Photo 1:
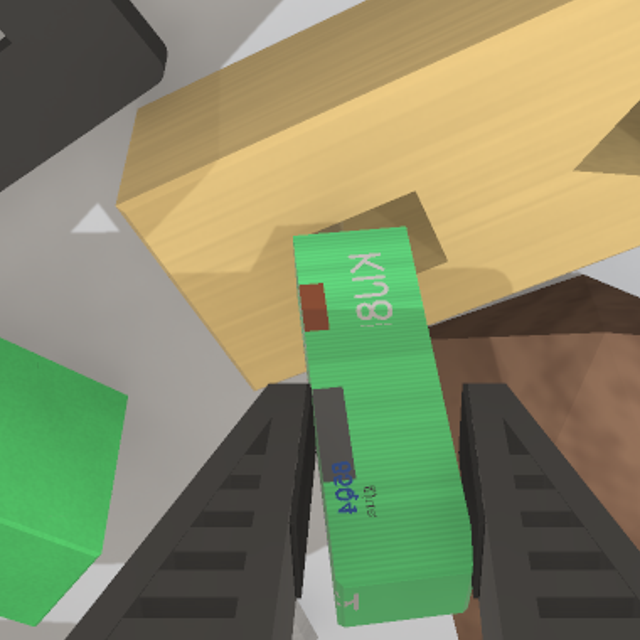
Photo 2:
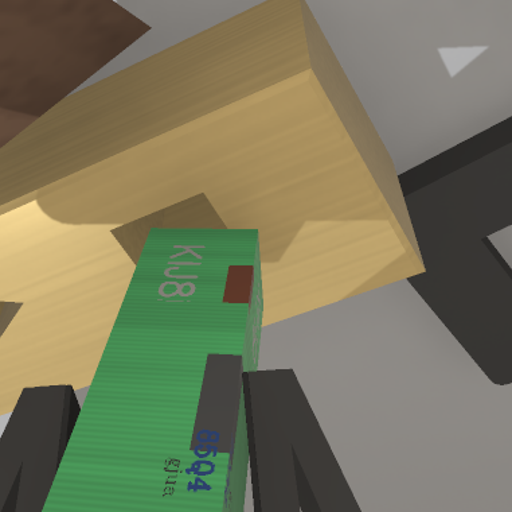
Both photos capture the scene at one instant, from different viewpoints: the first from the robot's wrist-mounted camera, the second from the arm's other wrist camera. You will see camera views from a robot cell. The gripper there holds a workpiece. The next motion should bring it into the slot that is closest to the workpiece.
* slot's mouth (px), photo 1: (380, 248)
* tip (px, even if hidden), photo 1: (349, 259)
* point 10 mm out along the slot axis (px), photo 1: (385, 293)
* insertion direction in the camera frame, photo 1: [-0.07, -0.73, 0.68]
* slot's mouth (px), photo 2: (177, 242)
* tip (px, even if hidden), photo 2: (208, 263)
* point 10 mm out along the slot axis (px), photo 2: (171, 296)
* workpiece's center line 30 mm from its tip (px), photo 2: (168, 436)
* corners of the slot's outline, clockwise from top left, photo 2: (109, 230), (203, 192), (245, 255), (153, 289)
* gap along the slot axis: 3.4 mm
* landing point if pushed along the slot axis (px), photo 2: (209, 246)
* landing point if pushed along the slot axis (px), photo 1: (348, 244)
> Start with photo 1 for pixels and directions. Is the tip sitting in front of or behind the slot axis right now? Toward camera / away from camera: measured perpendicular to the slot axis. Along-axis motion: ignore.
in front
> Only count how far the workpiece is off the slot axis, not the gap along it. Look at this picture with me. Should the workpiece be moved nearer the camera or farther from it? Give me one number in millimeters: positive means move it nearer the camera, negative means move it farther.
-1.1 mm
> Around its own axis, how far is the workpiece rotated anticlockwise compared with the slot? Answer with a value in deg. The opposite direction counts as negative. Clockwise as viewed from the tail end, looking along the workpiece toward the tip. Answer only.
-23.5
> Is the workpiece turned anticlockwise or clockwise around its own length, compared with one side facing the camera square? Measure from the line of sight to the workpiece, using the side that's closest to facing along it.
clockwise
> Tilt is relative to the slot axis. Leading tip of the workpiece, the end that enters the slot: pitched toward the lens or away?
Toward the lens
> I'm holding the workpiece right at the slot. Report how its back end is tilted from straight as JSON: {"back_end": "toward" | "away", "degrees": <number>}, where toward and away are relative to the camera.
{"back_end": "away", "degrees": 10.8}
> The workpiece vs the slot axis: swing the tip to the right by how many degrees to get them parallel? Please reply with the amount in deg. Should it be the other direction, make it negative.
3.5
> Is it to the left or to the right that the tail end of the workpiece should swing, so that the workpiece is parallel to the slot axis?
left
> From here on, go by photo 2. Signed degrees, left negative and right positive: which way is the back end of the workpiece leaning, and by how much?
-5.9°
